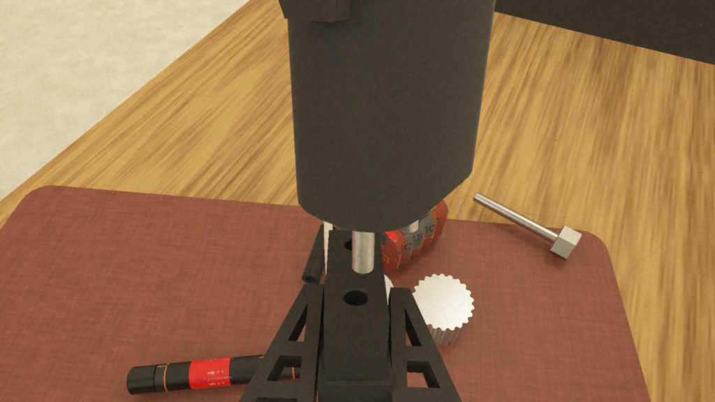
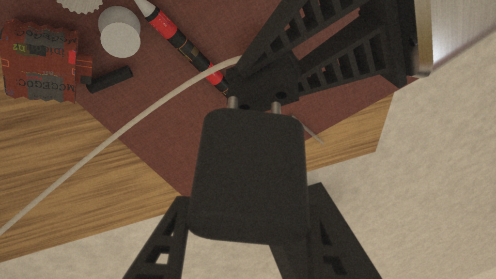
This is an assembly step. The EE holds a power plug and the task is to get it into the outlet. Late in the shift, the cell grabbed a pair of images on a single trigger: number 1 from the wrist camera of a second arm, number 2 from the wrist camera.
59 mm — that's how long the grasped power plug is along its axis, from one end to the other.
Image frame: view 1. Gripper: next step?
Twist the power plug 36 degrees counterclockwise, as seen from its back end. Shift the power plug 7 mm left and 1 mm closer to the camera. Then slide it straight in.

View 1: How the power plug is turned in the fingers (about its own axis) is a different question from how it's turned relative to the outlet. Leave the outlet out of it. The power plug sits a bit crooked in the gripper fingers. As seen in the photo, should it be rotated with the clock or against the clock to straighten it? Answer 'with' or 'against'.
against

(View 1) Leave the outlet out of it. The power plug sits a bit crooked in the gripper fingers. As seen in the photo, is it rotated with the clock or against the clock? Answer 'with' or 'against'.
with

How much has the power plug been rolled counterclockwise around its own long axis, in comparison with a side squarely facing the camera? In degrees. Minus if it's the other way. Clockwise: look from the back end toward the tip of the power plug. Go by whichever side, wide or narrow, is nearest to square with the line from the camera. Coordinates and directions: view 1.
-30
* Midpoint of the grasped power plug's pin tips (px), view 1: (387, 247)
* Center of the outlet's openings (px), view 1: (355, 268)
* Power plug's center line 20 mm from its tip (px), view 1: (391, 162)
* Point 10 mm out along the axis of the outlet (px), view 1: (355, 229)
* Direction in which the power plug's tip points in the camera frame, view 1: [-0.01, 0.89, 0.46]
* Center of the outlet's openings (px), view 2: (262, 102)
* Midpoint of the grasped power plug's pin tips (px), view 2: (254, 101)
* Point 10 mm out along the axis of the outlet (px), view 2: (262, 118)
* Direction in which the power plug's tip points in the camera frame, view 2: [0.05, -0.81, 0.59]
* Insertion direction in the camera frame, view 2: [0.04, -0.80, 0.60]
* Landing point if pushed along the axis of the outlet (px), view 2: (254, 93)
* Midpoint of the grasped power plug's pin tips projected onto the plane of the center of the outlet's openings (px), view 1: (386, 267)

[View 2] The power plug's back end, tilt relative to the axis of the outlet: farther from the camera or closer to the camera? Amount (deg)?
1 degree farther
